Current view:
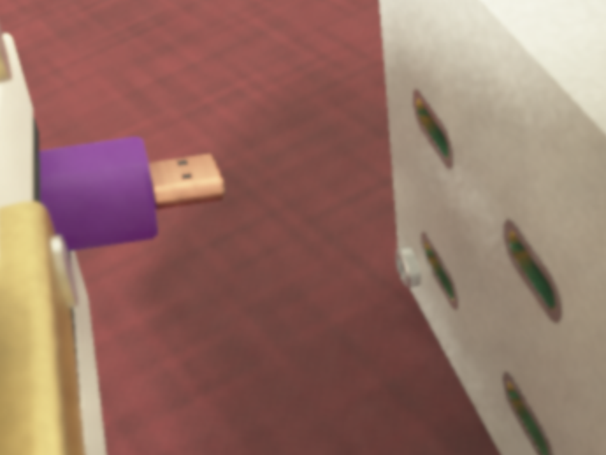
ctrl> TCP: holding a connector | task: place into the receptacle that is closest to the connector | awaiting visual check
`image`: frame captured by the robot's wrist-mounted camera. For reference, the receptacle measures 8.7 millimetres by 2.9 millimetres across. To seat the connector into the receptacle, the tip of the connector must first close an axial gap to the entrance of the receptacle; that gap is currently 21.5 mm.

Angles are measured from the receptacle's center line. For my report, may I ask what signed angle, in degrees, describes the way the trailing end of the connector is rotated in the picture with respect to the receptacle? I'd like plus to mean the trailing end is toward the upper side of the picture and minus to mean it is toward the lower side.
+6°

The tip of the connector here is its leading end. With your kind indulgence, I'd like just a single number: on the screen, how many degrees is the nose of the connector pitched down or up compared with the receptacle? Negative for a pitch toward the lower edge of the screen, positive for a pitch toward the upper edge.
-6°

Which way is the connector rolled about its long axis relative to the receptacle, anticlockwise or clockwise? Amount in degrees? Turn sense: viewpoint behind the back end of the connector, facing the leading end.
13° anticlockwise
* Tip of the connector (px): (218, 176)
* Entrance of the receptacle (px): (432, 128)
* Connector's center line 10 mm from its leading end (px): (120, 190)
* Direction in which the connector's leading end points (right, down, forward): [0.99, -0.15, -0.03]
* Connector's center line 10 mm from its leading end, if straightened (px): (122, 201)
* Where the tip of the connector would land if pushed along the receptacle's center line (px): (427, 121)
